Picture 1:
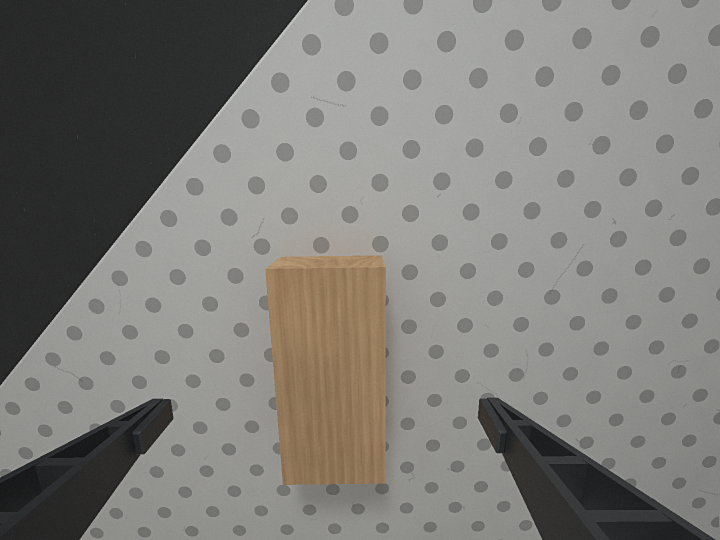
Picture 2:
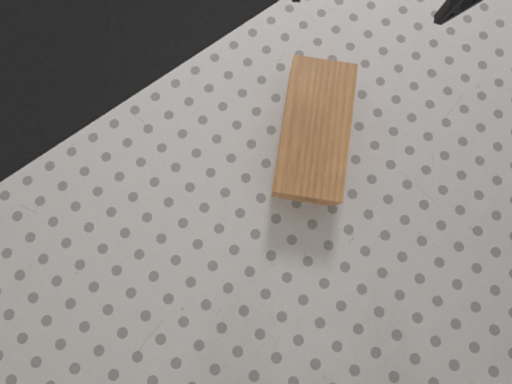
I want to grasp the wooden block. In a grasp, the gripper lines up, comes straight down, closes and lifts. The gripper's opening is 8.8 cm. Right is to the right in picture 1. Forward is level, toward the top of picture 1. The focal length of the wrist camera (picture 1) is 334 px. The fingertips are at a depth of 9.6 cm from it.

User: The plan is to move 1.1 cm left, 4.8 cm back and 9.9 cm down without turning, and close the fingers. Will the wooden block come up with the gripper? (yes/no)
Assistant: yes

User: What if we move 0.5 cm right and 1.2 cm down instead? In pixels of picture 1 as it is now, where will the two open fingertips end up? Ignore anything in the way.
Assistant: [207, 385] and [480, 384]

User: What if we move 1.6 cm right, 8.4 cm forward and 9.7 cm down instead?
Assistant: [285, 145] and [456, 144]
